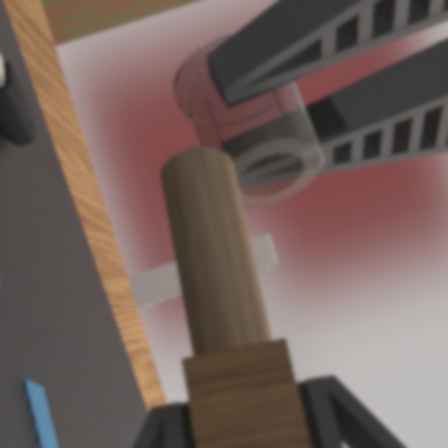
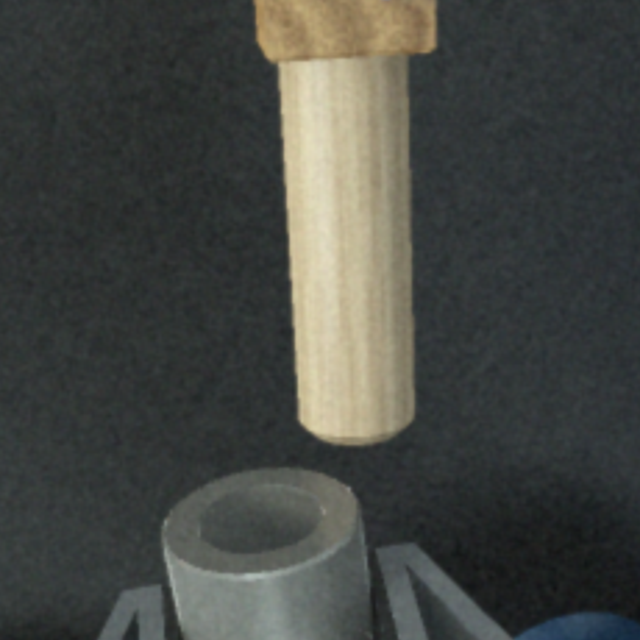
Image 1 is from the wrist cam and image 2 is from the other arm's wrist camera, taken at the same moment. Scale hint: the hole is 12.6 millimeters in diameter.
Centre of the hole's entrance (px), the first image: (270, 175)
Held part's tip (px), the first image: (195, 165)
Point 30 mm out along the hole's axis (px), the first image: (326, 321)
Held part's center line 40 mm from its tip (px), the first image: (239, 378)
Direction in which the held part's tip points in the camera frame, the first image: [-0.20, -0.88, 0.43]
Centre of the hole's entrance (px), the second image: (260, 517)
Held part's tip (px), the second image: (357, 428)
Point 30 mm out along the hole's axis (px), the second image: (212, 228)
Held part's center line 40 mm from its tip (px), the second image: (341, 31)
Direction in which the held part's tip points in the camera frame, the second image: [0.05, 0.90, 0.43]
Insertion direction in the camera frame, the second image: [0.12, 0.83, 0.54]
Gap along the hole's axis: 0.0011 m
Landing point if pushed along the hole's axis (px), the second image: (358, 437)
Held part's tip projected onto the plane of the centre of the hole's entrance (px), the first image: (193, 159)

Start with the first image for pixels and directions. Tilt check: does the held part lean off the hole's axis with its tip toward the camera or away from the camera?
Away

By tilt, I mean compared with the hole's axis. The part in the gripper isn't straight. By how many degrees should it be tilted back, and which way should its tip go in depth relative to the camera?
5.4°, tip toward the camera

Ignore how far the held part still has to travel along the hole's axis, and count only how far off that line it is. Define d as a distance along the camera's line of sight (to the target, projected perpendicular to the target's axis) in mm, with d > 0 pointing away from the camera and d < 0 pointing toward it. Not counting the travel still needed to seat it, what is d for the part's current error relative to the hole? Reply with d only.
-13.2

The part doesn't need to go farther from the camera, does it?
Yes, it does.

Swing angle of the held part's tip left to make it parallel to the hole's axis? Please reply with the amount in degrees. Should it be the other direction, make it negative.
6.0

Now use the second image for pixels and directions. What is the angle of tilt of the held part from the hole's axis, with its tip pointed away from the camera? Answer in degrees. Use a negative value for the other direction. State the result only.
-6.8

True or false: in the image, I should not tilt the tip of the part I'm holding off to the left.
True

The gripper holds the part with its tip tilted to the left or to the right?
The tip is tilted to the left.
